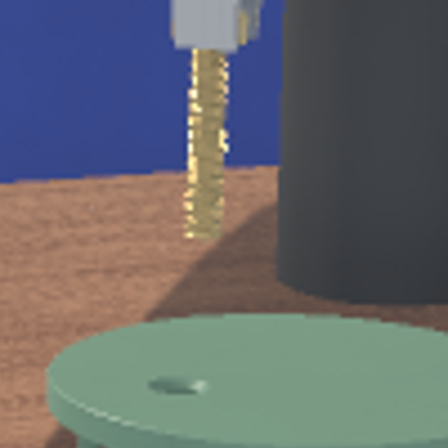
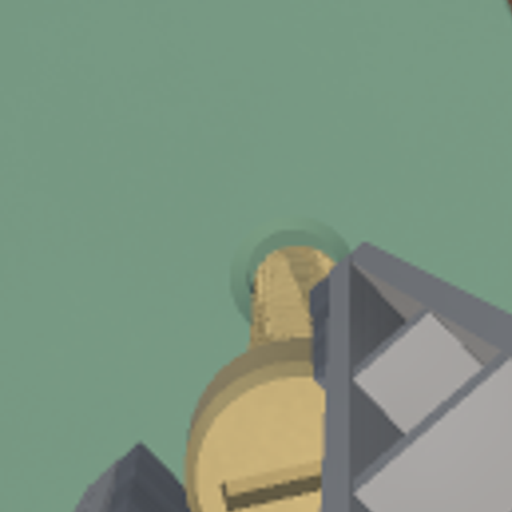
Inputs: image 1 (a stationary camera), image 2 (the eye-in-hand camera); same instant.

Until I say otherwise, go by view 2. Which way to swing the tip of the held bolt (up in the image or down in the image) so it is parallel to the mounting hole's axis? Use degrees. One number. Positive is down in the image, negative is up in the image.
1

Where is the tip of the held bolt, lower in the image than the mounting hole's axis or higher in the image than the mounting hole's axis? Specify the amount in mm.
7 mm higher

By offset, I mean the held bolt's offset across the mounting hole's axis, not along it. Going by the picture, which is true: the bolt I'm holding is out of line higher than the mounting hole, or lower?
higher

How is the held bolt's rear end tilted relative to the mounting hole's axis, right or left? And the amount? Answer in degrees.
1° left
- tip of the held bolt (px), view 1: (203, 235)
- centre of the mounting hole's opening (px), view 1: (178, 385)
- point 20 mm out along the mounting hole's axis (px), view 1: (180, 298)
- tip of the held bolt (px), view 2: (298, 288)
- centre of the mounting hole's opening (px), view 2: (293, 278)
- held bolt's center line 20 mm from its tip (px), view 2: (300, 353)
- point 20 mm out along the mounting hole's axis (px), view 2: (298, 325)
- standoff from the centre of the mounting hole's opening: 36 mm
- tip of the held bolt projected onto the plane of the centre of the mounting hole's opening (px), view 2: (289, 209)
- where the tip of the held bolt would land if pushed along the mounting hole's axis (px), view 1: (199, 393)
